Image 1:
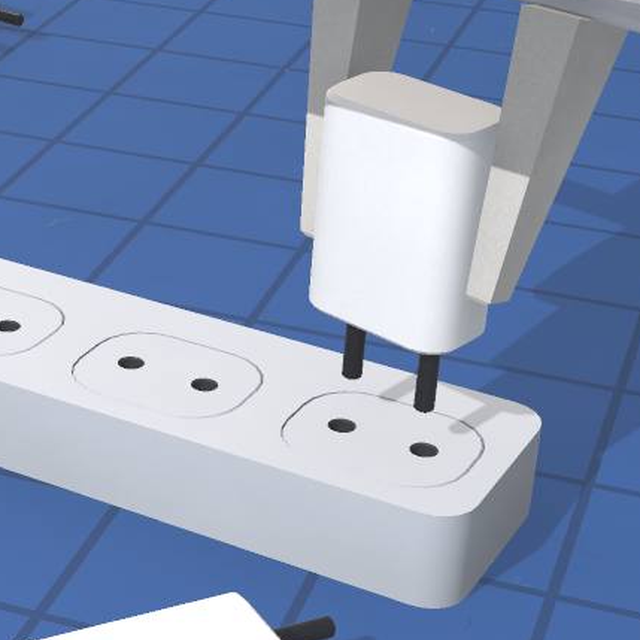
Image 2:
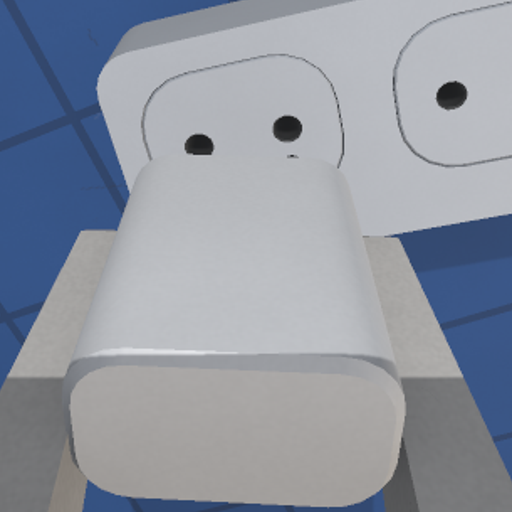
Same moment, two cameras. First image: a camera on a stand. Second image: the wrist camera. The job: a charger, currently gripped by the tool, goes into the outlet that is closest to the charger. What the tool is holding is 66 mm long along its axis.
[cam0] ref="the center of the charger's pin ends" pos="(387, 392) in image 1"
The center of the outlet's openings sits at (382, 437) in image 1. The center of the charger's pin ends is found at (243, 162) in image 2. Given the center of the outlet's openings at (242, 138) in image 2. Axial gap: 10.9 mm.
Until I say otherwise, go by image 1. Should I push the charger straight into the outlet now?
No. Turn the charger 14° counterclockwise, as seen from its tail end. Then push it straight in.
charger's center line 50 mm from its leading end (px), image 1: (410, 174)
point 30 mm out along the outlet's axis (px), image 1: (395, 312)
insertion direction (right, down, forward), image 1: [-0.02, 0.88, 0.47]
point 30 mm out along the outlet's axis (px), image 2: (241, 212)
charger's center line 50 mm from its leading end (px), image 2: (235, 338)
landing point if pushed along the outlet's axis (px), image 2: (243, 139)
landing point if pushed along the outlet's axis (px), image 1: (382, 436)
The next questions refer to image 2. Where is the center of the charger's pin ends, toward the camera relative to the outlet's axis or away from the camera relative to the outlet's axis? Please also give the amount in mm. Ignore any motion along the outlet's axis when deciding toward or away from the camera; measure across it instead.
away, 0.3 mm
